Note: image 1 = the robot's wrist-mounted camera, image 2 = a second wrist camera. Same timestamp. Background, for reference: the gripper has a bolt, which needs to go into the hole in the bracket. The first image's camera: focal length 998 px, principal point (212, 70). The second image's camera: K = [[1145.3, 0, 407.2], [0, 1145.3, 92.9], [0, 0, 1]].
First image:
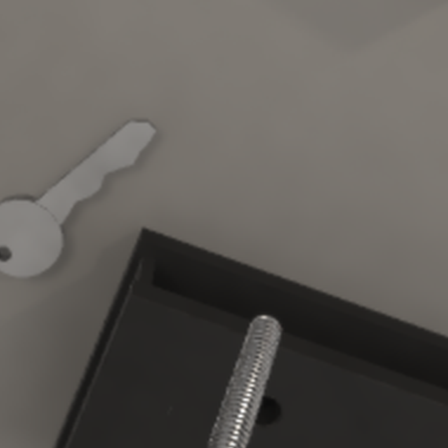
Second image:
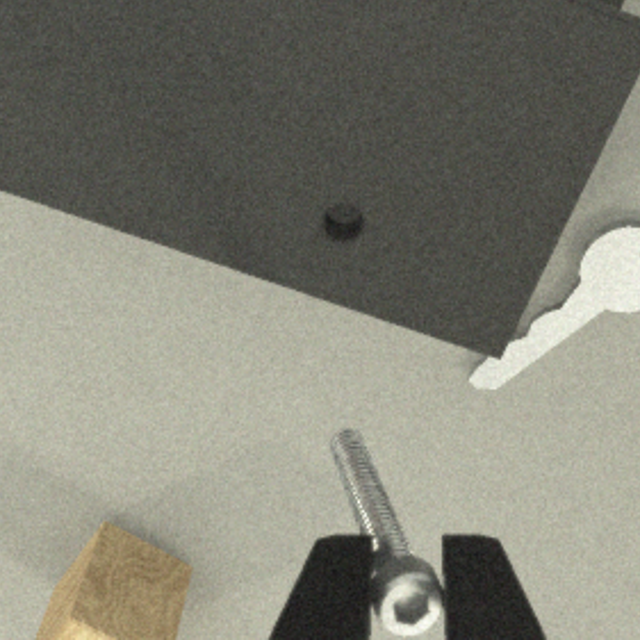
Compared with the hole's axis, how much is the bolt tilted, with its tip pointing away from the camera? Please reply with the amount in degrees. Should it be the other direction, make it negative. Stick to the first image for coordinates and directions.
-6
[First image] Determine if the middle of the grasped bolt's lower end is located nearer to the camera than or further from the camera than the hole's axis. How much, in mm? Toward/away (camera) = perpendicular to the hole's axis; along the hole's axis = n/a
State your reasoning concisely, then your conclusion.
The first image: tip at (266, 327), hole at (264, 412)
The second image: tip at (346, 443), hole at (343, 223)
Let g be the gap along the axis, d the offset away from the first image's camera, and s the offset to the right in the first image
s ≈ 1.9 mm
In the first image it looks -14.7 mm out along the axis: 0.56 g + 0.83 d - 0.01 s = -14.7
In the second image it looks 35.6 mm out along the axis: 0.45 g - 0.87 d + 0.19 s = 35.6
Solving: g = 19.1 mm, d = -30.6 mm
Answer: Nearer, 30.6 mm
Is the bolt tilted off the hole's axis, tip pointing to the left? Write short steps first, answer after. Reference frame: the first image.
Tip at (266, 327)
30 mm back along its center line: (228, 442)
If it were straight, that would be at (276, 425)
The difference has a component of 49.0 px to the left
At about 6.35 px/mm, that's 49.0 / 6.35 = 7.7 mm
Its back end leans asin(7.7 / 30) = 15° that way, so its tip points to the right
Answer: No
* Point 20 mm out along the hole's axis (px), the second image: (336, 281)
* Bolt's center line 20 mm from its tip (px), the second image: (373, 511)
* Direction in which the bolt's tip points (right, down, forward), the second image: [-0.25, -0.21, 0.95]
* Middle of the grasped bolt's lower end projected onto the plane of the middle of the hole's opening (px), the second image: (351, 377)
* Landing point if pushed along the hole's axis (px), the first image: (261, 280)
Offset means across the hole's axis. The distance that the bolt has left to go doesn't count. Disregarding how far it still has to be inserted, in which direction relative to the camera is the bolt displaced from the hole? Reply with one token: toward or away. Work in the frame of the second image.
away
